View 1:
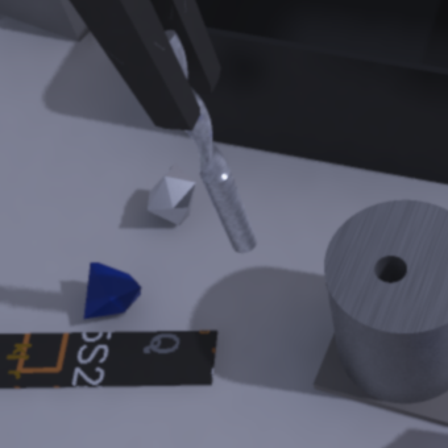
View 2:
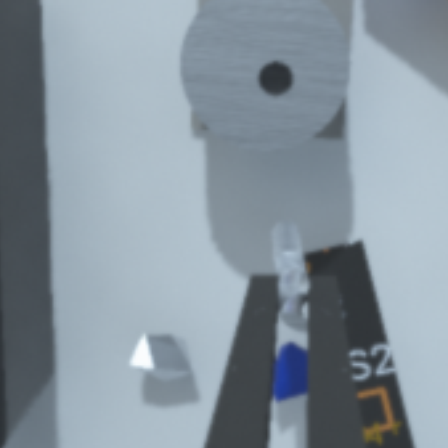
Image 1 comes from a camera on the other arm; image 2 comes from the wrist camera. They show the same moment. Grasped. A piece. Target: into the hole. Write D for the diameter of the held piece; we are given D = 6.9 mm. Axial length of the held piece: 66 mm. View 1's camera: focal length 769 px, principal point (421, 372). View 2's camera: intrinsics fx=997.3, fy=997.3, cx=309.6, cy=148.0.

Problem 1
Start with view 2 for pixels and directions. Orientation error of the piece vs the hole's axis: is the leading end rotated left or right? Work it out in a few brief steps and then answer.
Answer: Leading end at (285, 233)
50 mm back along its center line: (292, 295)
If it were straight, that would be at (279, 288)
The difference has a component of 13.4 px right
At about 4.93 px/mm, that's 13.4 / 4.93 = 2.7 mm
Its rear end leans asin(2.7 / 50) = 3° that way, so its leading end points left
=> Left
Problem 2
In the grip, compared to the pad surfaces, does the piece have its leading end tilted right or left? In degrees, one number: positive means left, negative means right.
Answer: 3
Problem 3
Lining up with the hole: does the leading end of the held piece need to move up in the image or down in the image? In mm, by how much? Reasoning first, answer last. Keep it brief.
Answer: Leading end at (285, 233), hole at (275, 78)
Gap along the axis ≈ 2.0 mm
Pushed straight in, it lands at (285, 231)
Its miss has a component of 152.9 px down in the image
Scale that way ≈ 3.93 px/mm
Offset = 152.9 / 3.93 = 38.9 mm
=> Up, 38.9 mm
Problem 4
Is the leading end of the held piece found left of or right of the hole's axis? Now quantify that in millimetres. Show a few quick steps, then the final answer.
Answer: Leading end at (285, 233), hole at (275, 78)
Gap along the axis ≈ 2.0 mm
Pushed straight in, it lands at (285, 231)
Its miss has a component of 9.2 px right
Scale that way ≈ 3.97 px/mm
Offset = 9.2 / 3.97 = 2.3 mm
=> Right, 2.3 mm
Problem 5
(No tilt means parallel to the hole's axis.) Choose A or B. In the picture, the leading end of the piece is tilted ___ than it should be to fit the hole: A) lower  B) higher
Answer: B
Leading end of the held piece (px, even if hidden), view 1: (244, 243)
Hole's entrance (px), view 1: (390, 269)
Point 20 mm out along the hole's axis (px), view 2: (272, 84)
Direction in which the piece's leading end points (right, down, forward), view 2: [-0.05, -0.17, 0.98]
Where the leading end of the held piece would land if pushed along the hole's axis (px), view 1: (246, 248)
